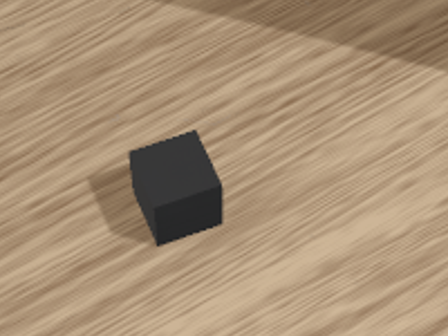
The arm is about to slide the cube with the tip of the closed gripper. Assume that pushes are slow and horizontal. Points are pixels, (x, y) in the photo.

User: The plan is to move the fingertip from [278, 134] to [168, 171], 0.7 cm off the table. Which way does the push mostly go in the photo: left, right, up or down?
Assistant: left

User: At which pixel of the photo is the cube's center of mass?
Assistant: [176, 188]

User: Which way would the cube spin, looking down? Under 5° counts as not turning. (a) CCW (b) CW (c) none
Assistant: a
